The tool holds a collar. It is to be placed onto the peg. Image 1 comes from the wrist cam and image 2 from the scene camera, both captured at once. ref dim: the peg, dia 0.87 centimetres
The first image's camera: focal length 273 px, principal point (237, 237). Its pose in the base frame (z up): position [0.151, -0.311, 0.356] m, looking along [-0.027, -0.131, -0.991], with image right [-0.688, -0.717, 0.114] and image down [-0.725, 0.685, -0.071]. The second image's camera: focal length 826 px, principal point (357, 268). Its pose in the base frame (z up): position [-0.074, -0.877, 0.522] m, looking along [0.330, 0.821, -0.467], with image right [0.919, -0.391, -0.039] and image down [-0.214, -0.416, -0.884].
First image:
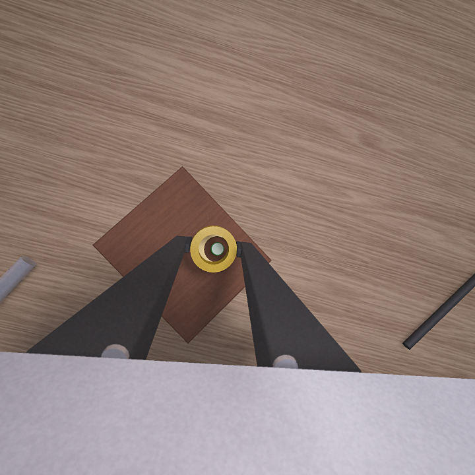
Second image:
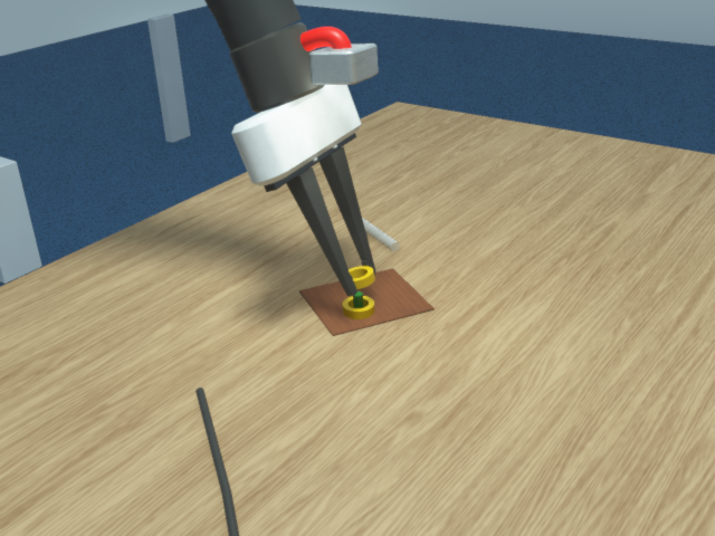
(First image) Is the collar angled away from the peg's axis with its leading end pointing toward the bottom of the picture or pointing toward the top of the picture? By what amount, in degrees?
Up, 11°
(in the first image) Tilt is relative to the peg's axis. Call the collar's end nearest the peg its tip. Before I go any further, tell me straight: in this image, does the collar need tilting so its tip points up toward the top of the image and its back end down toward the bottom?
No
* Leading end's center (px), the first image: (213, 247)
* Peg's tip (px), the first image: (217, 248)
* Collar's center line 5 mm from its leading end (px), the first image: (213, 248)
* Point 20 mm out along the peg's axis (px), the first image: (219, 247)
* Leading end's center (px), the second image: (359, 282)
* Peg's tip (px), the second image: (358, 293)
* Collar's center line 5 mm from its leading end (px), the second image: (358, 276)
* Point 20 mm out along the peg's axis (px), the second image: (357, 272)
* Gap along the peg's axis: 10 mm
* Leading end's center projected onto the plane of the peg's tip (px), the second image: (359, 292)
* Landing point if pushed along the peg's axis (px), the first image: (212, 248)
